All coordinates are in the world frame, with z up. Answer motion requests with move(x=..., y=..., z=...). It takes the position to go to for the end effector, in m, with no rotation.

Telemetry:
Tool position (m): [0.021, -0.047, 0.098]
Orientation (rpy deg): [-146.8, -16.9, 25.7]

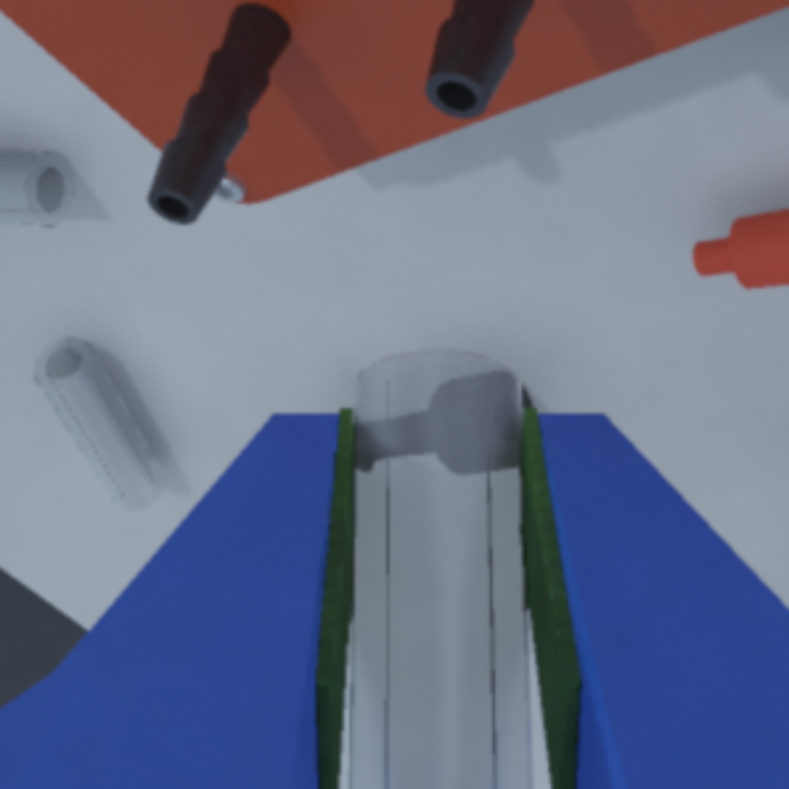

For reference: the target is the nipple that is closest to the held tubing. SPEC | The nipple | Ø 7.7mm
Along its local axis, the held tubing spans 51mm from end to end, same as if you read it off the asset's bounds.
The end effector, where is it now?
[0.021, -0.047, 0.098]
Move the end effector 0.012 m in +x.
move(x=0.033, y=-0.047, z=0.098)
